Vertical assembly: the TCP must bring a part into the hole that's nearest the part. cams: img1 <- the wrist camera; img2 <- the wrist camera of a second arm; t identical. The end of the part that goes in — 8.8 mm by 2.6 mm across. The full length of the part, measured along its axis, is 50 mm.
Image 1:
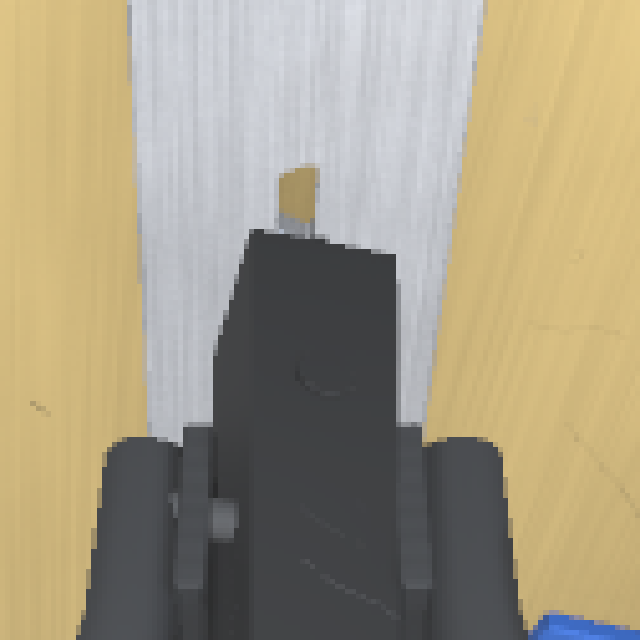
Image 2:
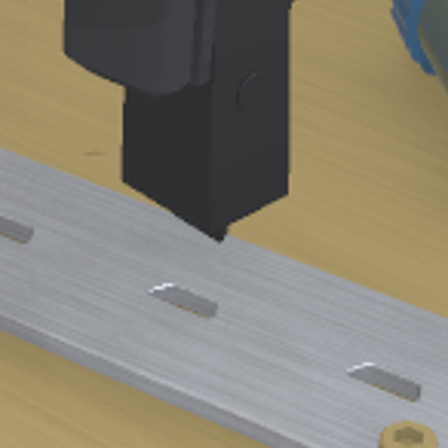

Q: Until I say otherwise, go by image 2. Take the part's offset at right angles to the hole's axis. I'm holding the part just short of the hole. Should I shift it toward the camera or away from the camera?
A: I should shift it away from the camera.

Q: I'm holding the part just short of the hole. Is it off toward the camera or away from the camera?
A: It's off toward the camera.

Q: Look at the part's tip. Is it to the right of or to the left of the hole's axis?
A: Right

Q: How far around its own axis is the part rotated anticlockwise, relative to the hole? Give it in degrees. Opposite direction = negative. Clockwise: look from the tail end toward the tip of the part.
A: -12

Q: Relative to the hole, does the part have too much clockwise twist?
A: Yes.

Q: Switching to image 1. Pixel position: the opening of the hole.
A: (297, 204)

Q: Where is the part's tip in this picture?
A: (302, 267)

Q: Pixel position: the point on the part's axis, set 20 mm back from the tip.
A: (303, 423)

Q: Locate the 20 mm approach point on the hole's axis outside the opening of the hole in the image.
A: (296, 347)

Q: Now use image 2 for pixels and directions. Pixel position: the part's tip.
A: (203, 225)

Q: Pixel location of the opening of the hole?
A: (186, 299)

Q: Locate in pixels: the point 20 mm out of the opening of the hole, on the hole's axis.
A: (185, 161)

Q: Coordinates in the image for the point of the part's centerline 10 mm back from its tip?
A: (205, 153)

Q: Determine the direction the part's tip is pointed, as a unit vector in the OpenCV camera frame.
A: [-0.02, 0.69, 0.72]

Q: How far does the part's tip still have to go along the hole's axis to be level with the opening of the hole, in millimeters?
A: 12.4 mm

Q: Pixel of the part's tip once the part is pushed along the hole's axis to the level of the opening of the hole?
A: (203, 308)

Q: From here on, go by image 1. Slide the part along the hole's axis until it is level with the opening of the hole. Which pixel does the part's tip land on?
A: (303, 181)
